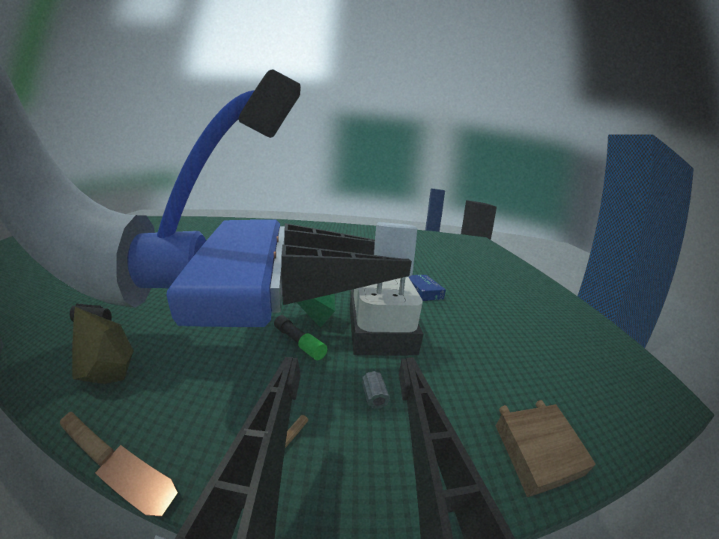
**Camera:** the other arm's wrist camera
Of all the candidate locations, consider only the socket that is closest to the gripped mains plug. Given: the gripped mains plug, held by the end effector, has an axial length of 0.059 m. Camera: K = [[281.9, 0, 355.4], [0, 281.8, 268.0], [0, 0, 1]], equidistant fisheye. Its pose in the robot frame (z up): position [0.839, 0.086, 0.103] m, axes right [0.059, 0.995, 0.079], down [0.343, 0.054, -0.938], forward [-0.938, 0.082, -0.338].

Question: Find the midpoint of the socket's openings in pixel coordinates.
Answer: (384, 294)
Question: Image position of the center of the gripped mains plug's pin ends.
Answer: (389, 294)
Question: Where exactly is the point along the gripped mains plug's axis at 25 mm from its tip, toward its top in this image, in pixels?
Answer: (392, 265)
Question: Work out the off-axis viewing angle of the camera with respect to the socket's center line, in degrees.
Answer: 66
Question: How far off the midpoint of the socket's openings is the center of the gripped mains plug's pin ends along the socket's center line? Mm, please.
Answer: 4.5 mm
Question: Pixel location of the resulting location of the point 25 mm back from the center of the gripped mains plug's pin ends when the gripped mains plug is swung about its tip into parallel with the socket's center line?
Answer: (393, 266)
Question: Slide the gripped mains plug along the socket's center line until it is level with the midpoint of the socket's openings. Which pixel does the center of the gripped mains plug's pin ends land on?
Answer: (389, 298)
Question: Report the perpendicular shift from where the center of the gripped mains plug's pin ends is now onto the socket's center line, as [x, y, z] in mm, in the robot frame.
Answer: [-7.9, -2.8, 0.0]
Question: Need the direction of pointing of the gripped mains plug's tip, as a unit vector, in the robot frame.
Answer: [0.10, 0.01, -0.99]
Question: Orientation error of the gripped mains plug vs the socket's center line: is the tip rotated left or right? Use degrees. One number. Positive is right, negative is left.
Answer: 2
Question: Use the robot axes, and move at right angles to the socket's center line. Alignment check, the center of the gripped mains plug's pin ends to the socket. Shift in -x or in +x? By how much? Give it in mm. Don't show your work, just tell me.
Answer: 7.9 mm -x
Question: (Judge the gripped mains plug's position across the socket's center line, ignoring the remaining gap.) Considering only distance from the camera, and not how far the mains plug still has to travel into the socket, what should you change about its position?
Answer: Move it farther from the camera
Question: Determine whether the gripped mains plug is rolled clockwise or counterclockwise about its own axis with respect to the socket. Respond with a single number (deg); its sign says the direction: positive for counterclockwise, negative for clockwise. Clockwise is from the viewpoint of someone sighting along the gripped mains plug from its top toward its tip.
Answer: -3
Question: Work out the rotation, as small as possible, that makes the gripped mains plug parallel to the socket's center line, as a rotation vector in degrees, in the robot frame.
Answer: [0, 6, 0]
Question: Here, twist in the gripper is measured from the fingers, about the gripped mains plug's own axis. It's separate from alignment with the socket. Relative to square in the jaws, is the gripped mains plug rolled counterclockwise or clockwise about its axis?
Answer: clockwise
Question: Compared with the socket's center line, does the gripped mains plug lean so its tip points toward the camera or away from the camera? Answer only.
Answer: toward
